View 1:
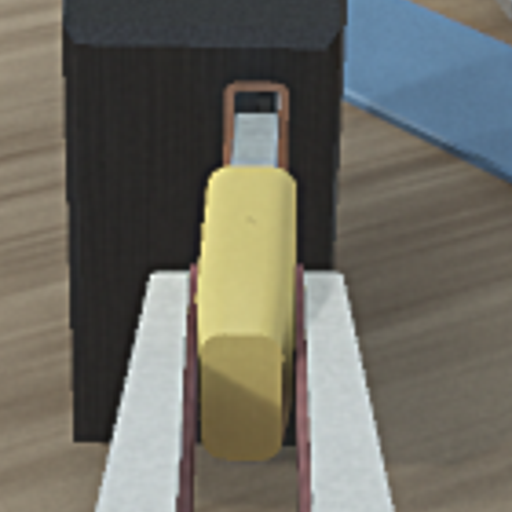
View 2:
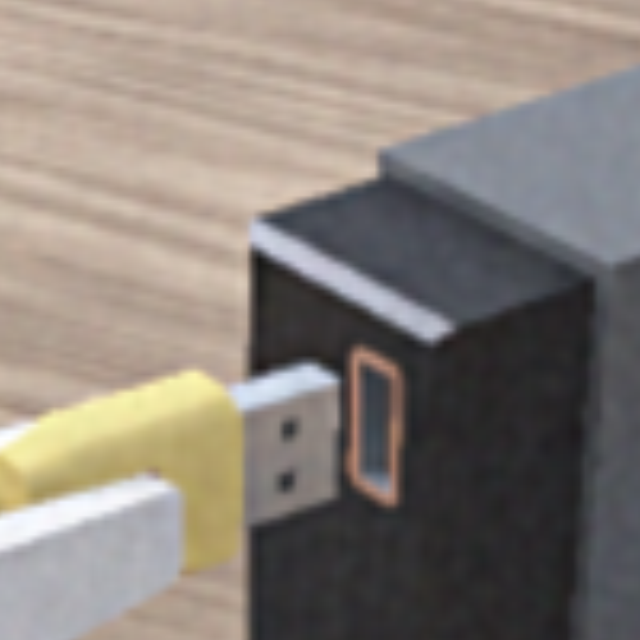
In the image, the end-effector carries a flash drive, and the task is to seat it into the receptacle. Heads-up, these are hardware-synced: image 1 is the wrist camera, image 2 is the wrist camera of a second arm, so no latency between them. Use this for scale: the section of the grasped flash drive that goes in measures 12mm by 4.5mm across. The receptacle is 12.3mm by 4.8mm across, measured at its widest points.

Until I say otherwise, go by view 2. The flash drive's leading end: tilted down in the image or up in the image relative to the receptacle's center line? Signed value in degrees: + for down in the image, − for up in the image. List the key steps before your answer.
Leading end at (324, 430)
10 mm back along its center line: (234, 459)
If it were straight, that would be at (237, 462)
The difference has a component of 3.7 px up in the image
At about 11.16 px/mm, that's 3.7 / 11.16 = 0.3 mm
Its tail end leans asin(0.3 / 10) = 2° that way, so its leading end points down in the image
Final answer: 2

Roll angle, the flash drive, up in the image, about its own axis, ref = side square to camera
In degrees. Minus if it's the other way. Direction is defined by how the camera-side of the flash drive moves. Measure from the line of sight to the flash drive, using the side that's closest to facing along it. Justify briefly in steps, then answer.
Across its leading end, its midline runs from (323, 489) to (325, 370)
Square to the camera, that would run from (343, 493) to (304, 367)
So it's rolled about 32° down in the image
Final answer: -32

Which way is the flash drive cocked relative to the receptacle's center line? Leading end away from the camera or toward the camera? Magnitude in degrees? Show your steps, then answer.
If it were straight, the flash drive would be seen about 56° from end-on
It's seen about 57° from end-on
Its tail end leans 57 - 56 = 1° away from the camera, so its leading end points toward the camera
Final answer: toward, 1 degree
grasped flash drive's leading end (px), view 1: (257, 160)
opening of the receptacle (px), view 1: (255, 138)
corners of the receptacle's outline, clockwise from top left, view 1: (234, 90), (279, 91), (276, 185), (232, 184)
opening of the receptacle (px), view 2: (375, 426)
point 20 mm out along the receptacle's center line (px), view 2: (202, 490)
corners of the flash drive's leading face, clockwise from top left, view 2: (310, 361), (340, 379), (337, 498), (308, 479)
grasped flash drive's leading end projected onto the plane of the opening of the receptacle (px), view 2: (376, 411)
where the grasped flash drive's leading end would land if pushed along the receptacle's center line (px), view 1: (257, 125)

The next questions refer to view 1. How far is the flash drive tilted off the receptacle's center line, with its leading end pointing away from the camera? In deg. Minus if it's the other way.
1
